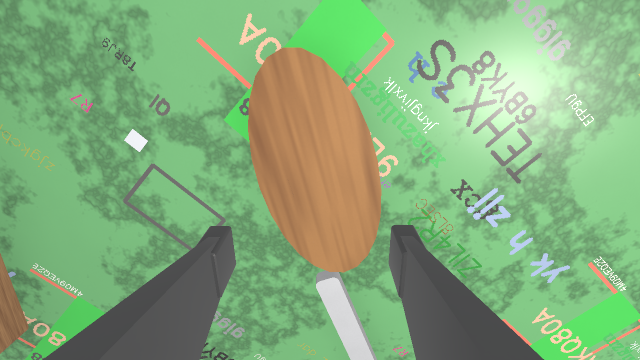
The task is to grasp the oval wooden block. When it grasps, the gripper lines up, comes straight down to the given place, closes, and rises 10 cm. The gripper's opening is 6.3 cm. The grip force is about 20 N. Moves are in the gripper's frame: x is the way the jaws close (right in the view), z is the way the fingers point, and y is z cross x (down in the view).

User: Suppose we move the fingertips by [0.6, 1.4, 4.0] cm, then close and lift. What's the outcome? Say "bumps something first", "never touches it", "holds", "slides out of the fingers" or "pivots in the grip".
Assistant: holds
